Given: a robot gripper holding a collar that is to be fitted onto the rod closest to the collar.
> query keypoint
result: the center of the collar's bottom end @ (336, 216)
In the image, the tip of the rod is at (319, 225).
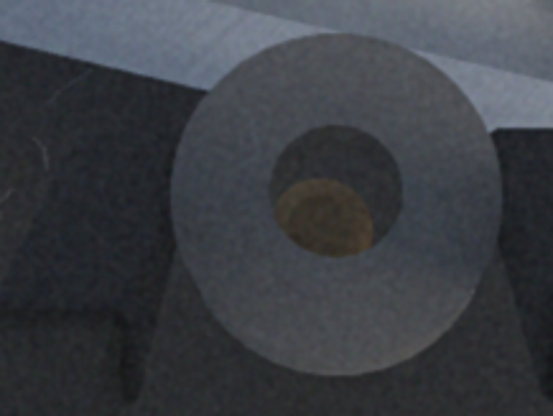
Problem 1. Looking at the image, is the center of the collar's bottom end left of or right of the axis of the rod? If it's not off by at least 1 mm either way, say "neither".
Right

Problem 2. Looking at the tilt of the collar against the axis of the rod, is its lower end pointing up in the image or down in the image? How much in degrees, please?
0°

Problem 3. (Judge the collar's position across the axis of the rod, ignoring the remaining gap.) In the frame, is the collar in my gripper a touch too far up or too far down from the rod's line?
down

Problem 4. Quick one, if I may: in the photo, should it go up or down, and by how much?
Up, 1 mm

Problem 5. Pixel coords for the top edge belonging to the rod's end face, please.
(319, 194)

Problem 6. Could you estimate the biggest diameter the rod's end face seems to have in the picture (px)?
63 px

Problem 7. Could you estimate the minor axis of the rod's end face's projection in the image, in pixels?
63 px

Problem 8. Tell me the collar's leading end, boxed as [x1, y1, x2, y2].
[183, 70, 490, 374]

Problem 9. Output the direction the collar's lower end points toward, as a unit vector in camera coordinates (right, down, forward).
[0.02, 0.38, 0.93]

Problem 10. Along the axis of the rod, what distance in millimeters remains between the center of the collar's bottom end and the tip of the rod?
Can't tell exactly from nearly end-on: roughly 3 to 17 mm. A side view would settle it.

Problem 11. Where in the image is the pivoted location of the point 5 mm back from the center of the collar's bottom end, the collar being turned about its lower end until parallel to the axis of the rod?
(336, 203)

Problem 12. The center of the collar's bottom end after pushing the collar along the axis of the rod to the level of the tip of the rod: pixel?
(335, 236)
